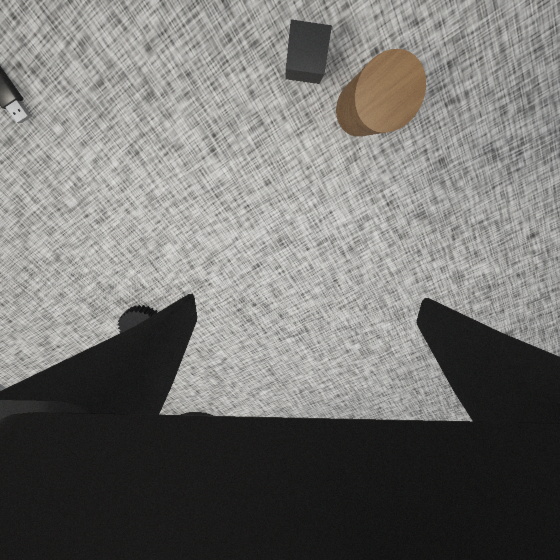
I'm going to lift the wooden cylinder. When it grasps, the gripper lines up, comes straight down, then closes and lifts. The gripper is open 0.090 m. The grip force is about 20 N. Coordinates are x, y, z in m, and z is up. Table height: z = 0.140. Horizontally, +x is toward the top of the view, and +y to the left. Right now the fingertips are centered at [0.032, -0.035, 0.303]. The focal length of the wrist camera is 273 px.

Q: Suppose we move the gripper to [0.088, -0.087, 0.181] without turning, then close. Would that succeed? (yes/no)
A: no

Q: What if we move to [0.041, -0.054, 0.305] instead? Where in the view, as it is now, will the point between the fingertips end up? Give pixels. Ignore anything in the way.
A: [359, 290]

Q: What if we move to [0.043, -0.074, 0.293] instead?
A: [400, 274]
